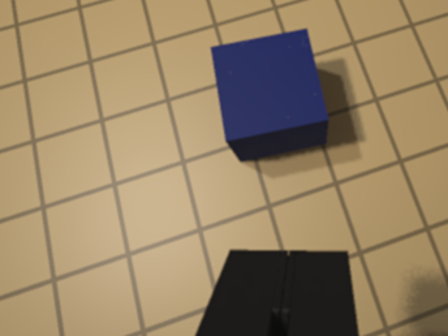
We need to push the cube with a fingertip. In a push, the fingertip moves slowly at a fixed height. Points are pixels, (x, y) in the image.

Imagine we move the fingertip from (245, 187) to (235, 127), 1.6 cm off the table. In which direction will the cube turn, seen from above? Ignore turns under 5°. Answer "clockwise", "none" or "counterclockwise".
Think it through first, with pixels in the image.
In the image, it goes mostly up.
The center of mass is at (272, 98). Projected to the push's height, it's at (273, 104).
The push's line passes left of the center of mass.
Pushing up, left of the center of mass, turns it clockwise.
Answer: clockwise
